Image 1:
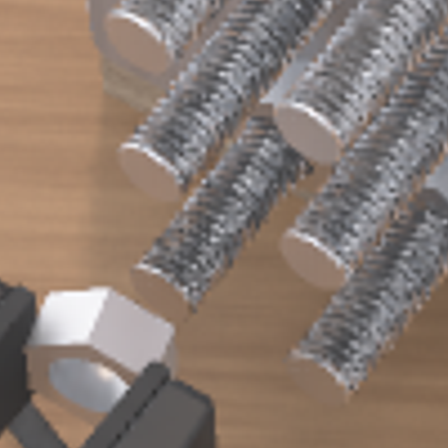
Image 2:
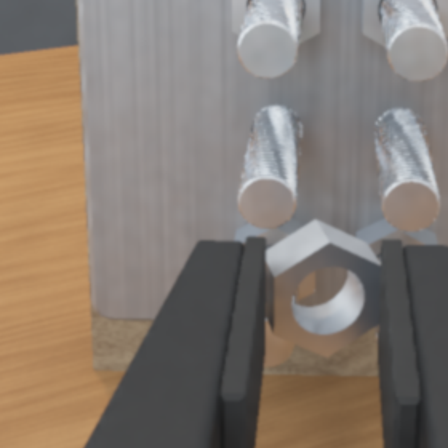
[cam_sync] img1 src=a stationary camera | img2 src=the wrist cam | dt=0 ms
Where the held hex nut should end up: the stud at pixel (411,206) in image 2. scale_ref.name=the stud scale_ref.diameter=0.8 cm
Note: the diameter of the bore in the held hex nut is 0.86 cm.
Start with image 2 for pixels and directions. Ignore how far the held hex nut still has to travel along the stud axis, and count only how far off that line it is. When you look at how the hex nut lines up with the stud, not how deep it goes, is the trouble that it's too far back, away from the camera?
Yes

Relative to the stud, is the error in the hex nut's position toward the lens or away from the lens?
Away from the lens

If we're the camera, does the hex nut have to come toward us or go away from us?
toward us

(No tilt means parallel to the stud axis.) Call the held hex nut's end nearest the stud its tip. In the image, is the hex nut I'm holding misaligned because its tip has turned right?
No

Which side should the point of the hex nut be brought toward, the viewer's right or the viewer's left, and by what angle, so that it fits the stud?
The viewer's right, 15°

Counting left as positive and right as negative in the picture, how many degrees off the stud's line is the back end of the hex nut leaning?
-15°

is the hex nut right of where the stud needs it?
no

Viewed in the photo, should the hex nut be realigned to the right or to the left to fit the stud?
Right

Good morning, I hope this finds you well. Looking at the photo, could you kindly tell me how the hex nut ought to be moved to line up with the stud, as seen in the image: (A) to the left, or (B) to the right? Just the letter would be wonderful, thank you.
B
